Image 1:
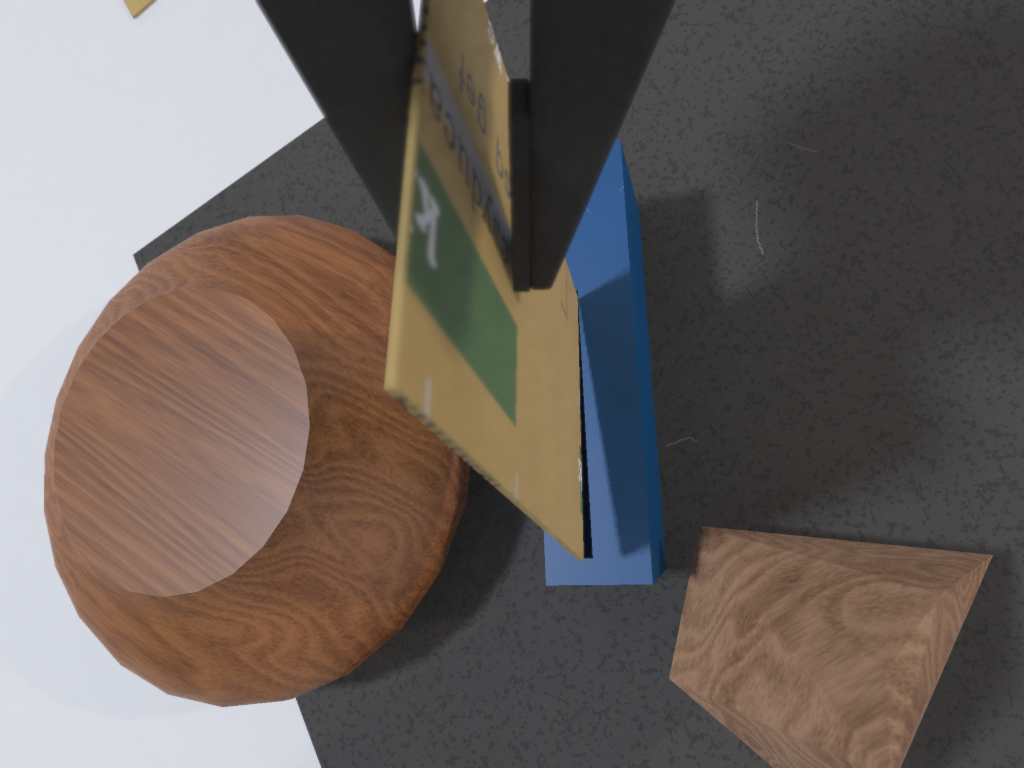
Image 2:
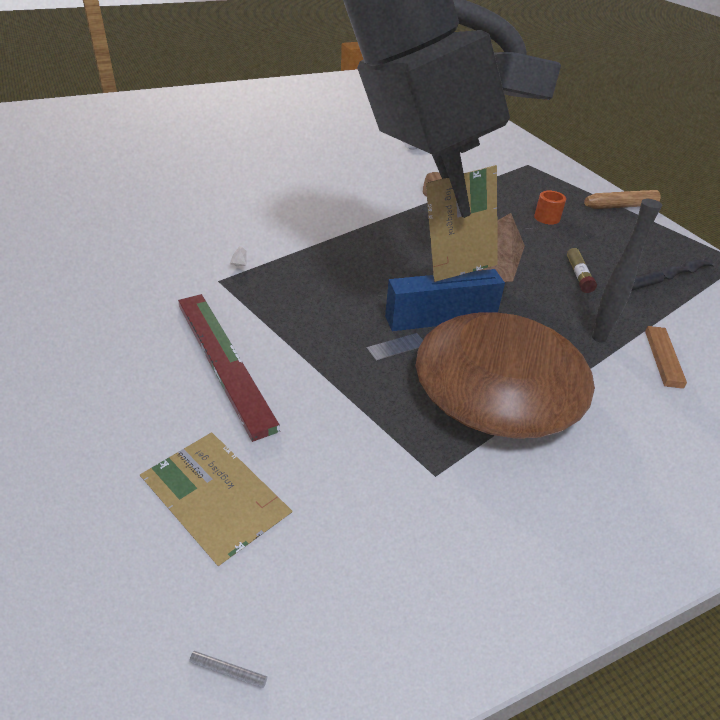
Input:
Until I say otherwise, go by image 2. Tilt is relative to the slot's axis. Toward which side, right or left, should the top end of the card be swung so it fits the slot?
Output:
right
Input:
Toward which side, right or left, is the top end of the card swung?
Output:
left
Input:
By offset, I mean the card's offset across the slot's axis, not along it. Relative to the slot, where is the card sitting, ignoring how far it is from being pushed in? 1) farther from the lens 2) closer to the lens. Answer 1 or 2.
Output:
1
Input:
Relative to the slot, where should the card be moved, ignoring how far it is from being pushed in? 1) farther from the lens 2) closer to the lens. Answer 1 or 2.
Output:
2
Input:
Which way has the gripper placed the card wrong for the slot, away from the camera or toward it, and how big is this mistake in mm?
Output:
Away from the camera, 1.2 mm.
